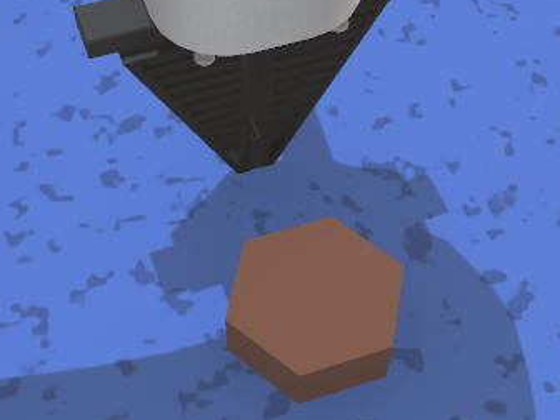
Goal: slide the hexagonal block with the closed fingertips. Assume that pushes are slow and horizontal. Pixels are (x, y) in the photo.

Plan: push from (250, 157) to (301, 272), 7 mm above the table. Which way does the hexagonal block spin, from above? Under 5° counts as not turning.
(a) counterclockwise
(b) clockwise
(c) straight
c

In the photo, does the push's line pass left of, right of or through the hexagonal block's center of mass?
Through it

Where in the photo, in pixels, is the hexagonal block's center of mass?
(314, 308)

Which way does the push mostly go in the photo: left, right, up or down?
down
